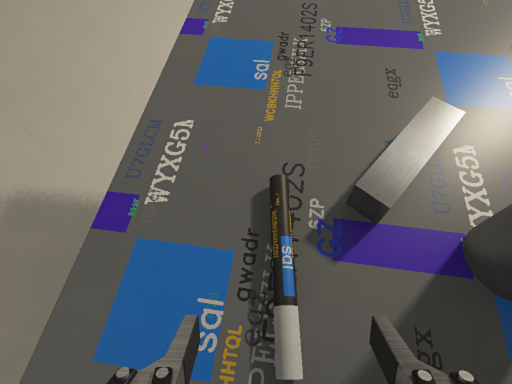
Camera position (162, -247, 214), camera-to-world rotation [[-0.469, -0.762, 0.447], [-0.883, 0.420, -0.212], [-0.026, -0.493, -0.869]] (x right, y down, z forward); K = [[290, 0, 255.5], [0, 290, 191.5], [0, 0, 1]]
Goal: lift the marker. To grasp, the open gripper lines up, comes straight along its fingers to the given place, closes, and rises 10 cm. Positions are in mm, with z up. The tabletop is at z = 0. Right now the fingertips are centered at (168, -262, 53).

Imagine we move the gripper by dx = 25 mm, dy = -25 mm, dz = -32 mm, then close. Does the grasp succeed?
No

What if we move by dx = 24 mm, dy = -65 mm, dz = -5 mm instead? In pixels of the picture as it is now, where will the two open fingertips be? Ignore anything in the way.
(284, 235) and (427, 235)

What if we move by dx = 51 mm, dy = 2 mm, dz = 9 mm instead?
(157, 240) and (312, 240)

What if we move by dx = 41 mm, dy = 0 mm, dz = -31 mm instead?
(185, 272) and (315, 272)
